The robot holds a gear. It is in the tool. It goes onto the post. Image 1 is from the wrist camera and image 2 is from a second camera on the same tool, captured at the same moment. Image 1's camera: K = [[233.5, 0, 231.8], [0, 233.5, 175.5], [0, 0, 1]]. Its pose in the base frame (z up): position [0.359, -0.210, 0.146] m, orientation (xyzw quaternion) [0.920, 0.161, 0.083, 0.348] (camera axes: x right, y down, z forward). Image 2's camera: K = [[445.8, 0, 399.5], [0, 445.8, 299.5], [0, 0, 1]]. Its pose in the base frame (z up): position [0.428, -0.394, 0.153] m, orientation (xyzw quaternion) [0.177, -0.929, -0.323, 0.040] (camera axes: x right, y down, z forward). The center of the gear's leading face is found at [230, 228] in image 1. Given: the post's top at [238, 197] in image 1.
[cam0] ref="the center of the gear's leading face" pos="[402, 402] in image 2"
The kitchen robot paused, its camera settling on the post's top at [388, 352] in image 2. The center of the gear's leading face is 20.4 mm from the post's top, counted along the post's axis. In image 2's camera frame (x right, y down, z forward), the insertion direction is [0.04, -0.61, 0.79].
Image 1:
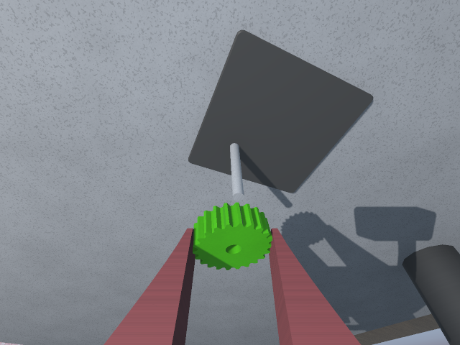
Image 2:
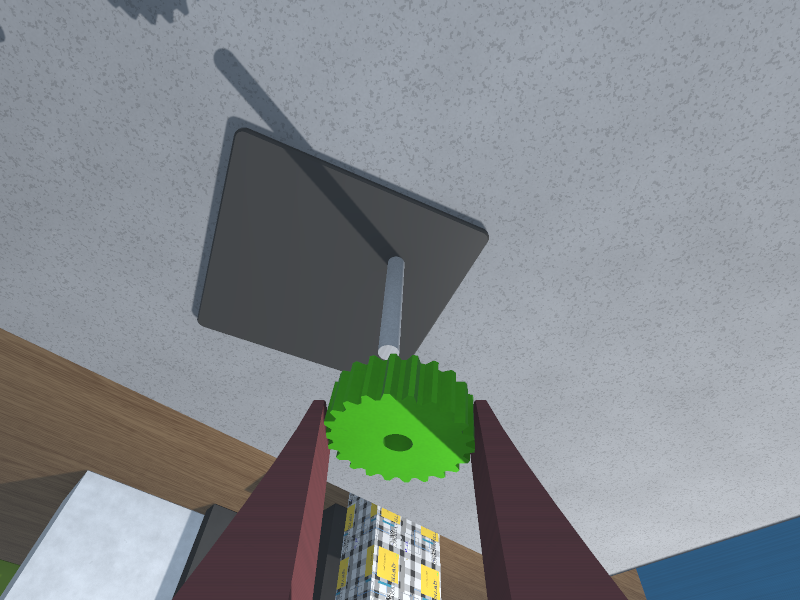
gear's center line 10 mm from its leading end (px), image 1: [232, 244]
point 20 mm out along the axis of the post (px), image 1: [240, 225]
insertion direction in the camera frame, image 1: [-0.04, -0.67, 0.74]
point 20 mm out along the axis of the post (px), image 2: [384, 404]
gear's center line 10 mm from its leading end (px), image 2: [398, 434]
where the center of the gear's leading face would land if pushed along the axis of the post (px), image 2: [405, 350]
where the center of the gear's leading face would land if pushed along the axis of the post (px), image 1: [229, 198]

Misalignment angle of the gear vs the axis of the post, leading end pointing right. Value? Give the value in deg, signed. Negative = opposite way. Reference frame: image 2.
4

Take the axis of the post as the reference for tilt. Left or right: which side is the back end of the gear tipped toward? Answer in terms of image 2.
Left

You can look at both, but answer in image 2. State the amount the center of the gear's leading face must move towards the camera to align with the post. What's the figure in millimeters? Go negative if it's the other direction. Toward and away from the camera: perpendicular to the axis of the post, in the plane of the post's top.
-1.7

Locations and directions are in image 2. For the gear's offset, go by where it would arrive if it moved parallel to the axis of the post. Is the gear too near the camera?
Yes
